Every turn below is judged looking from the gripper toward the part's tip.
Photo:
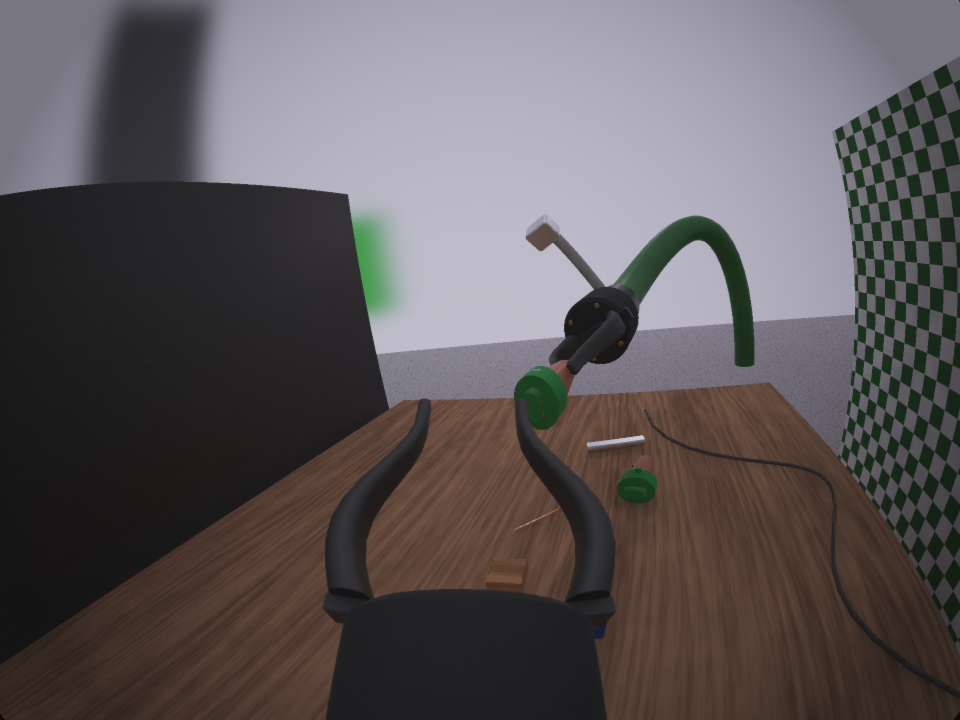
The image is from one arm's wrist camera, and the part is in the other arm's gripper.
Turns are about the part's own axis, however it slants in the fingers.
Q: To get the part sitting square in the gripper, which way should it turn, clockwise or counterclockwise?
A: Clockwise
